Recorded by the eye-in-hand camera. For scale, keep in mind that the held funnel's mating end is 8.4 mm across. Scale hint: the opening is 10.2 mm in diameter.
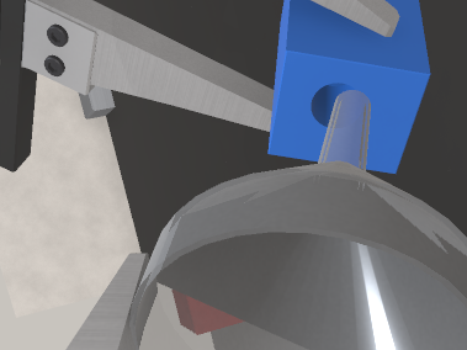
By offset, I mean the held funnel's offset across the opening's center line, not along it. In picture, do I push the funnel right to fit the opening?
No
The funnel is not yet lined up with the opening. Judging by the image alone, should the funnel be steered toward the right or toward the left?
Toward the left
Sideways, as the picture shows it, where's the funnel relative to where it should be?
Too far right
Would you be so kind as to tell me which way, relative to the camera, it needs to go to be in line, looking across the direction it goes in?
Away from the camera
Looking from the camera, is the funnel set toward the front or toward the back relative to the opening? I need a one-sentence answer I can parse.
It is set toward the front.
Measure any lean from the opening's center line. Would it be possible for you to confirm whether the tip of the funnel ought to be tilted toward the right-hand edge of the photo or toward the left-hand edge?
It ought to be tilted toward the left-hand edge.
